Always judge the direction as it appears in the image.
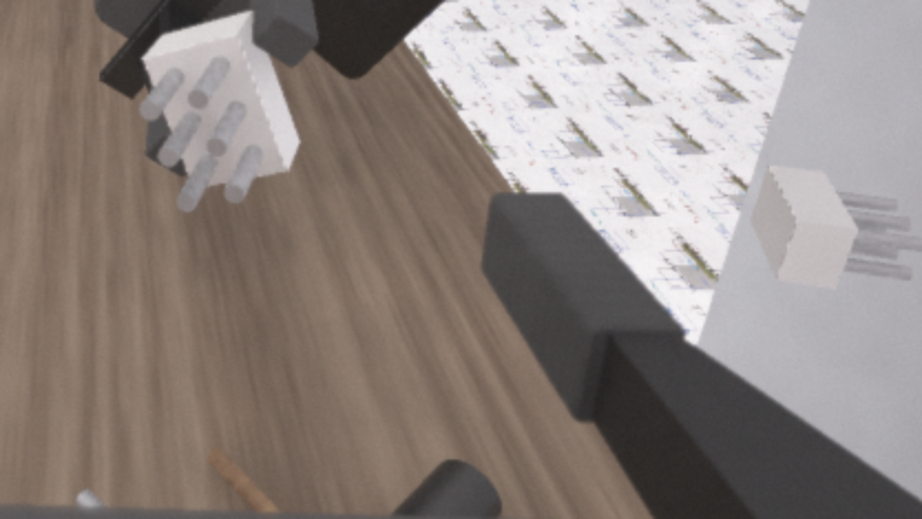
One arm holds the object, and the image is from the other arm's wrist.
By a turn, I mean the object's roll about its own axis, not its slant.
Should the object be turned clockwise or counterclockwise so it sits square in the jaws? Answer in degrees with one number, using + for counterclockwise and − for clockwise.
+31
